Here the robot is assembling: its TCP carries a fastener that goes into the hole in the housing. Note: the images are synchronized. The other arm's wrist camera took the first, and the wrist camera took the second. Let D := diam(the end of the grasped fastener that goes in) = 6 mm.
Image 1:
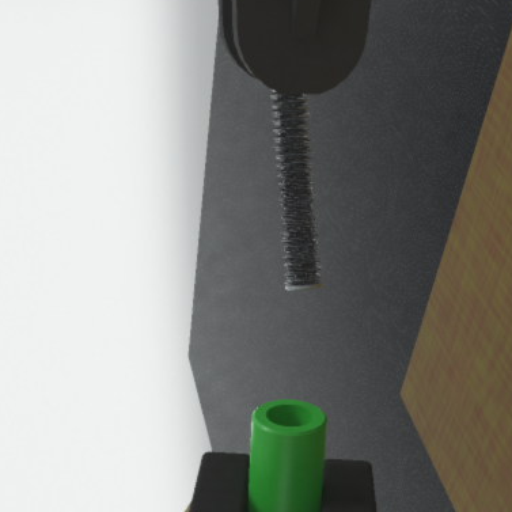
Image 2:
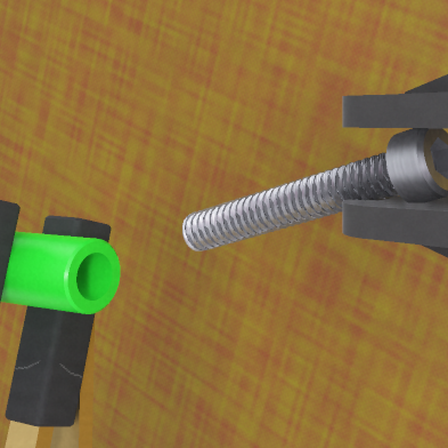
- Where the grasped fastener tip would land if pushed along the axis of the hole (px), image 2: (109, 225)
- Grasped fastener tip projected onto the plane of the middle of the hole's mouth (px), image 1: (297, 392)
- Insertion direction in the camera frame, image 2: [-0.85, 0.00, 0.53]
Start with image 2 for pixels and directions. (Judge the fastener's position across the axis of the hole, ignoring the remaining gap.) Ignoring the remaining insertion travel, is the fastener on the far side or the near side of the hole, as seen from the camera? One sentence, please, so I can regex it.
It is on the far side.
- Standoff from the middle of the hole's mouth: 17.9 mm
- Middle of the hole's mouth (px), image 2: (94, 276)
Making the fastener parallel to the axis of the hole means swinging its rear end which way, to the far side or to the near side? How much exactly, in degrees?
7° to the far side
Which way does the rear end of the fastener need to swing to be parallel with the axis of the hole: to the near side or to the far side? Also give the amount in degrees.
7° to the far side
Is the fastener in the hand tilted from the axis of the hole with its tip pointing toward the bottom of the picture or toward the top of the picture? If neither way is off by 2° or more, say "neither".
Down
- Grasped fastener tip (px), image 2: (196, 232)
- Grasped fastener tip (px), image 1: (304, 288)
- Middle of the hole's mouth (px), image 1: (289, 415)
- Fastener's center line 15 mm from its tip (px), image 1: (296, 191)
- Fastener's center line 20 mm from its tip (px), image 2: (296, 202)
